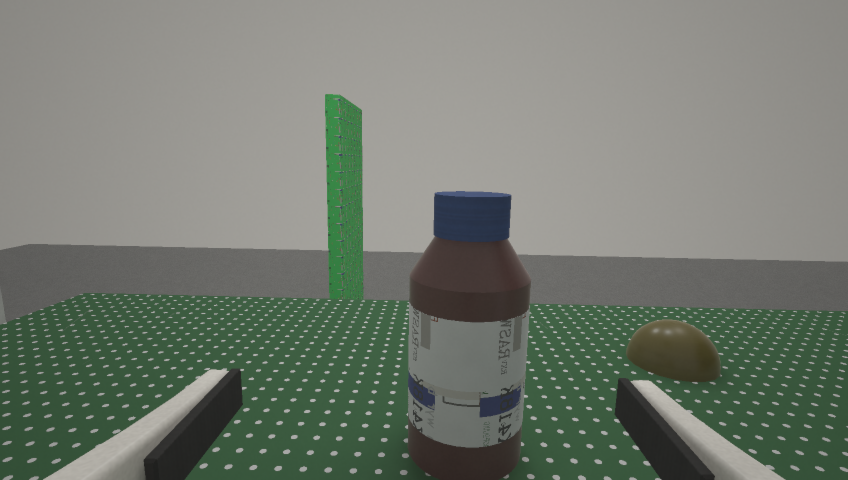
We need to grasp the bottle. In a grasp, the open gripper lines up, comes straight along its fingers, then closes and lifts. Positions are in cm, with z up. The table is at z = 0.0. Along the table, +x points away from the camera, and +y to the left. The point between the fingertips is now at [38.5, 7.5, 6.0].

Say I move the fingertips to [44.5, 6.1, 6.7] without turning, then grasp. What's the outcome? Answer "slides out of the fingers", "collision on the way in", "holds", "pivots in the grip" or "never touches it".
holds

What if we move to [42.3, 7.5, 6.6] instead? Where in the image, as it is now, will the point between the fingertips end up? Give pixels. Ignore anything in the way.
[427, 311]
